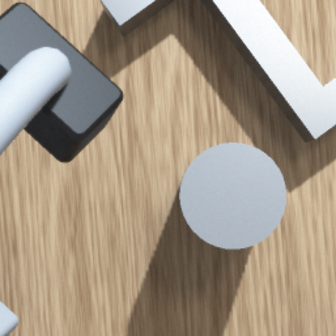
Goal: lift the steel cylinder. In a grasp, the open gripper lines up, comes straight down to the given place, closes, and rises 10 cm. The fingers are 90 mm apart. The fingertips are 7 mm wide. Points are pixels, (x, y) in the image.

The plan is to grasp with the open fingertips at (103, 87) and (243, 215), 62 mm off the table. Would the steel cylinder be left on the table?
Yes
